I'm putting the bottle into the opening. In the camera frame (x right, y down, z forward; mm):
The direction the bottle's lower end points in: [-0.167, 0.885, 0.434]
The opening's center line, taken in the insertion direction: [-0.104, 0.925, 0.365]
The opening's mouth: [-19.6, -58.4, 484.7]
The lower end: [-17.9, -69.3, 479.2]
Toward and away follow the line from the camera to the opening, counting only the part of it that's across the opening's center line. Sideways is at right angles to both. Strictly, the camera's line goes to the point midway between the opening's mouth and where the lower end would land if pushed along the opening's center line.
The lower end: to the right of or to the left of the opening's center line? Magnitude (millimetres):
0.4 mm right
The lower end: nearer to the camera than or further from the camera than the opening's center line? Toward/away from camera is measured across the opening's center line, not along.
nearer
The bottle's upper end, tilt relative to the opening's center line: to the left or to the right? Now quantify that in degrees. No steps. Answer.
4 degrees right
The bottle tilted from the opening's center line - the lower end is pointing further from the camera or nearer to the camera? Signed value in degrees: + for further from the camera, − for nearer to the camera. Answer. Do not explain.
5
